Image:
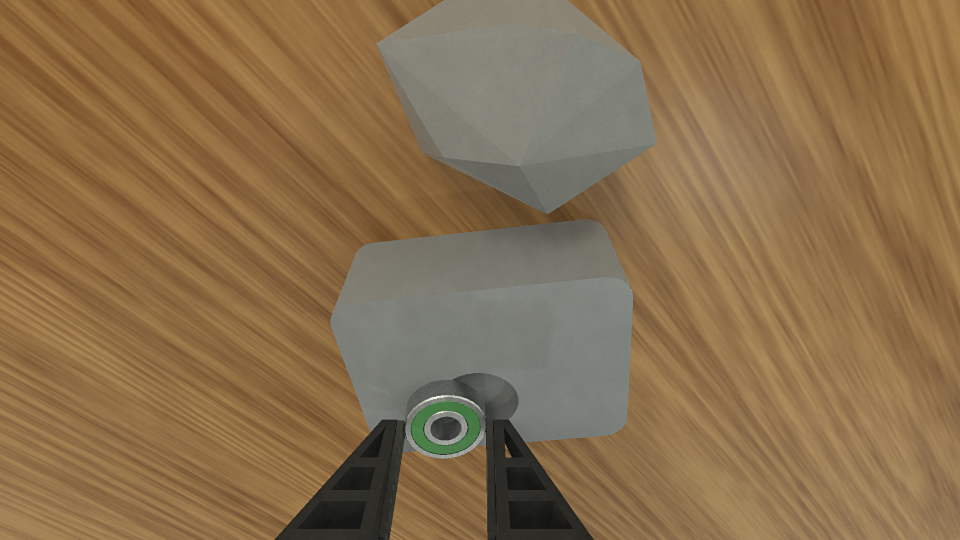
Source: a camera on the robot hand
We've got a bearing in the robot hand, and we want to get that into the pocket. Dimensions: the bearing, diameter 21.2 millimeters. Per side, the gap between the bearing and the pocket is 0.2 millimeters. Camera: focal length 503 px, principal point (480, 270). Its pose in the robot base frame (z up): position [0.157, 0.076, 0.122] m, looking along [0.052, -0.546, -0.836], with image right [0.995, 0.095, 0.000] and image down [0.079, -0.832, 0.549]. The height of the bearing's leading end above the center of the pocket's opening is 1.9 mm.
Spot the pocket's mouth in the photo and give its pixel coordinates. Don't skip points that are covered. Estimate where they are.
(478, 402)
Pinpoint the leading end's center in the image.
(445, 411)
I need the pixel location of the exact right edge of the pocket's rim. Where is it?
(518, 403)
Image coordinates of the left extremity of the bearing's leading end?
(405, 412)
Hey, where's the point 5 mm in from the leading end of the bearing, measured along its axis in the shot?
(445, 424)
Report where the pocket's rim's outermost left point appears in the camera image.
(438, 400)
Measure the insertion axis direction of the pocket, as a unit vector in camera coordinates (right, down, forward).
[0.00, -0.55, 0.84]
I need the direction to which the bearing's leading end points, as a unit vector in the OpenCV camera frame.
[-0.10, -0.43, 0.90]
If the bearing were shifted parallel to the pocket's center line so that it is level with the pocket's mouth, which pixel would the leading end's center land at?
(445, 406)
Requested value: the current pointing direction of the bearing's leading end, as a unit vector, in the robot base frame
[-0.08, -0.14, -0.99]
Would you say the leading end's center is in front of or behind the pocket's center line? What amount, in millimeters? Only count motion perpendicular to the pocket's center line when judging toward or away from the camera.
2.1 mm behind
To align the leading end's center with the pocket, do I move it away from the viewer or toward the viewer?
Toward
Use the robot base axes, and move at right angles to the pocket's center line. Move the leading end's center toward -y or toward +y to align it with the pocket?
+y
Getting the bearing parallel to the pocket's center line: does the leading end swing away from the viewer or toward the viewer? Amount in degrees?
8 degrees toward
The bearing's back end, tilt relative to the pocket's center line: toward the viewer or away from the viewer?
Toward
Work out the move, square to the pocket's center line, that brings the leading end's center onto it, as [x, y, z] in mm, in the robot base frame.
[8.7, 2.5, 0.0]
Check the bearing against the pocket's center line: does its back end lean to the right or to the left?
Right
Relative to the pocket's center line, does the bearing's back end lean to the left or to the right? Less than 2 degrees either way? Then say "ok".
Right
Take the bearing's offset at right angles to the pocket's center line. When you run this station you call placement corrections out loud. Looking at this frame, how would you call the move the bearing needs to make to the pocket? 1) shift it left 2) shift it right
2
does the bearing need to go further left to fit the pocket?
no
